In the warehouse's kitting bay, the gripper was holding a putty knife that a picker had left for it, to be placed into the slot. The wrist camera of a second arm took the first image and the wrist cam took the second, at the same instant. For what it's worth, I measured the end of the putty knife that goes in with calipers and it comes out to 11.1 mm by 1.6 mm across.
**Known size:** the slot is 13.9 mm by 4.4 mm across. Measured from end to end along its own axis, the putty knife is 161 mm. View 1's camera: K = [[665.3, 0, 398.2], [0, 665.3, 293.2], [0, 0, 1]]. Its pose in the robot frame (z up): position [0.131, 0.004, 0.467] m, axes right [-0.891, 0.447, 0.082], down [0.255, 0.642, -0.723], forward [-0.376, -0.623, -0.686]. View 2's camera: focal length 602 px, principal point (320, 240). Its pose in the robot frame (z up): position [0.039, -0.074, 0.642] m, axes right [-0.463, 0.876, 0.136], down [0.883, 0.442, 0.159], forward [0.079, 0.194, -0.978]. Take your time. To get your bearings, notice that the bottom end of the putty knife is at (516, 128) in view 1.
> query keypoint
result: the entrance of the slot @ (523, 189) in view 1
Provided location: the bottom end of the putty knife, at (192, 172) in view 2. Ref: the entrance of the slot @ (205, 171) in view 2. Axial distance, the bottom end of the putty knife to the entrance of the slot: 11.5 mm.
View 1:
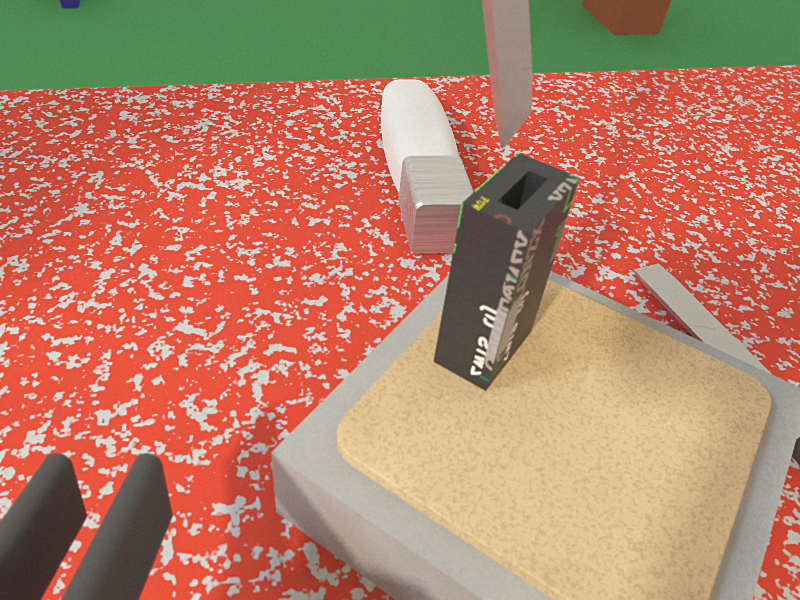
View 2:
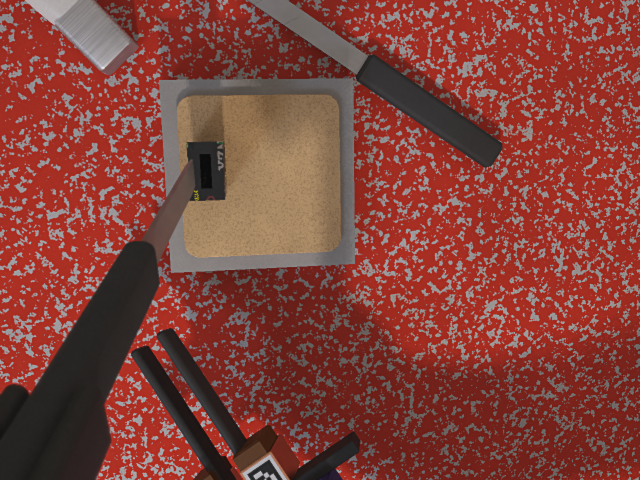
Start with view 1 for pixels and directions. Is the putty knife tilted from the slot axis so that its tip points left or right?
Right
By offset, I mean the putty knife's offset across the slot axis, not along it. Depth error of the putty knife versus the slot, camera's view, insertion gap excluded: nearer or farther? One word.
farther
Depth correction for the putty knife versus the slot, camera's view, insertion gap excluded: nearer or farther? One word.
nearer
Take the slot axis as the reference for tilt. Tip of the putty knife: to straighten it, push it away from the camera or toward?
Toward
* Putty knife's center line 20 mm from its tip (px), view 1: (508, 32)
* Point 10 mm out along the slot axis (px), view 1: (534, 144)
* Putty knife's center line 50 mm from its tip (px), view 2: (162, 228)
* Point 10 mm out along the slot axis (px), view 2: (204, 172)
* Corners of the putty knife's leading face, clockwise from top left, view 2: (190, 159), (192, 159), (195, 185), (193, 185)
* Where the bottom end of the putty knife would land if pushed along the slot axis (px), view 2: (194, 171)
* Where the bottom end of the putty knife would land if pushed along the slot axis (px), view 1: (504, 180)
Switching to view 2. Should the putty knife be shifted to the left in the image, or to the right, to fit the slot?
It should be shifted to the right.
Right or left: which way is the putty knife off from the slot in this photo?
It's off to the left.
